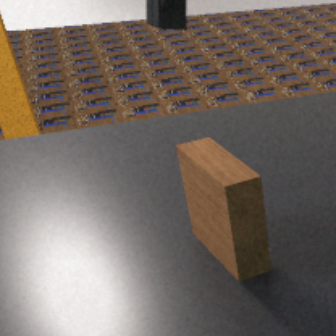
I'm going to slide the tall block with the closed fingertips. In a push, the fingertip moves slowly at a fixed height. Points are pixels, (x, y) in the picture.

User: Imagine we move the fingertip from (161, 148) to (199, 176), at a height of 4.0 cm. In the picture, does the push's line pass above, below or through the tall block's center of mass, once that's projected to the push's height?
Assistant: Through it

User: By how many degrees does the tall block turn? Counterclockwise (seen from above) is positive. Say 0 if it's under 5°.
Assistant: 0
